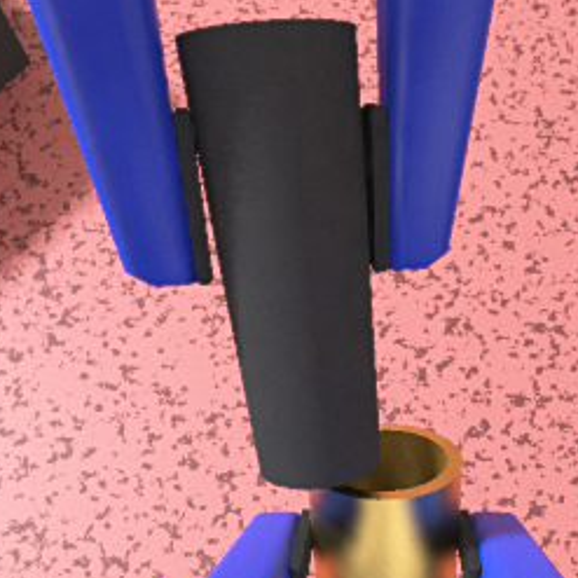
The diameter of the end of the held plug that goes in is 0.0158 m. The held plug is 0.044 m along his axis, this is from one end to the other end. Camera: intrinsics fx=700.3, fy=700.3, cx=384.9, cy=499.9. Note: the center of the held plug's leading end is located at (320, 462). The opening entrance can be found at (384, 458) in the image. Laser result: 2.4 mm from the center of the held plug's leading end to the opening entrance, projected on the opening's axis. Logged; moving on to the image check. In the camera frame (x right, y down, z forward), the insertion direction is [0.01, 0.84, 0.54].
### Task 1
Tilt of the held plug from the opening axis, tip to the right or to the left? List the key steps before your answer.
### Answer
Tip at (320, 462)
30 mm back along its center line: (287, 195)
If it were straight, that would be at (303, 198)
The difference has a component of 17.6 px to the left
At about 9.98 px/mm, that's 17.6 / 9.98 = 1.8 mm
Its tail end leans asin(1.8 / 30) = 3° that way, so its tip points to the right
Final answer: right
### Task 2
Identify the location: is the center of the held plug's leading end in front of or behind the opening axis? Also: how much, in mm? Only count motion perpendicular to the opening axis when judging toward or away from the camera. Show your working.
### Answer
Tip at (320, 462), opening at (384, 458)
Gap along the axis ≈ 2.4 mm
Pushed straight in, it lands at (321, 478)
Its miss has a component of 18.2 px toward the viewer
Scale that way ≈ 3.92 px/mm
Offset = 18.2 / 3.92 = 4.6 mm
Final answer: 4.6 mm in front
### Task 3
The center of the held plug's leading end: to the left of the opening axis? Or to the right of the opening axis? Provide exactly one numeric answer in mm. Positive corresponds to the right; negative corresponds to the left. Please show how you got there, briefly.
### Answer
Tip at (320, 462), opening at (384, 458)
Gap along the axis ≈ 2.4 mm
Pushed straight in, it lands at (321, 478)
Its miss has a component of 63.4 px to the left
Scale that way ≈ 7.88 px/mm
Offset = 63.4 / 7.88 = 8.0 mm
Final answer: -8.0
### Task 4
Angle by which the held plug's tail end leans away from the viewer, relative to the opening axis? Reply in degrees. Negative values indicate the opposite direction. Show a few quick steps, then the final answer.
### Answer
If it were straight, the held plug would be seen about 61° from end-on
It's seen about 66° from end-on
Its tail end leans 66 - 61 = 5° away from the viewer, so its tip points toward the viewer
Final answer: 5
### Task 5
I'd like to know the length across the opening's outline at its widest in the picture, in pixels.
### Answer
126
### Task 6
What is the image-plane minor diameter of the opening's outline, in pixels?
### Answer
61
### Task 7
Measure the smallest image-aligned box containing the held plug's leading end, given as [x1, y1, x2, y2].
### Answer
[260, 438, 381, 489]
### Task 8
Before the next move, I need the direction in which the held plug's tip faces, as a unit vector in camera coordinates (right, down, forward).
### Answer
[0.07, 0.88, 0.47]
